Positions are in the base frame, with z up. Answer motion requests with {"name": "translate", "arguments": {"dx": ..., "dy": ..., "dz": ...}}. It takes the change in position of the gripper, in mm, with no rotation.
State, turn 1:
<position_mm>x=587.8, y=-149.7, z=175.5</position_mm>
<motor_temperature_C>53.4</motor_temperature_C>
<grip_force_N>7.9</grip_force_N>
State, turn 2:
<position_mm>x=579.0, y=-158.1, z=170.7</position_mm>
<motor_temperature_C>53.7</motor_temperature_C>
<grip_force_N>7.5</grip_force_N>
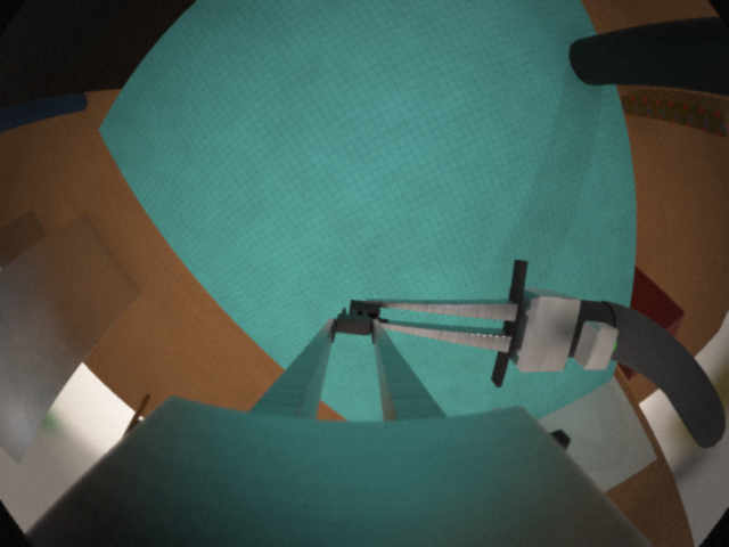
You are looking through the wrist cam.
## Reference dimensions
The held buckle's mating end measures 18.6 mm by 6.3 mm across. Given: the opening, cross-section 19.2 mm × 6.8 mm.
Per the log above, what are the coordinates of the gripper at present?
x=579.0, y=-158.1, z=170.7
